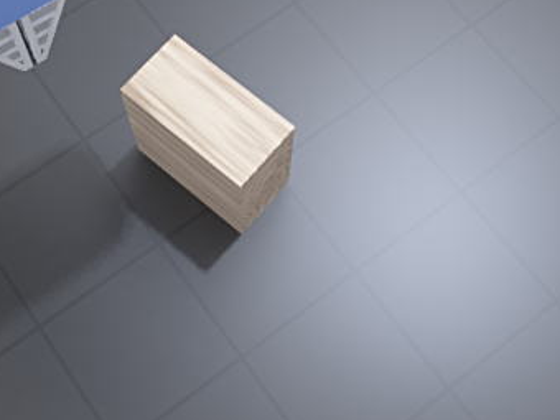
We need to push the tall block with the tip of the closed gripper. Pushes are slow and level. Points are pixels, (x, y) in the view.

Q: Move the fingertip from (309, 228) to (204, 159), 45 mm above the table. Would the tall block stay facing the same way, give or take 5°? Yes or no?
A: No
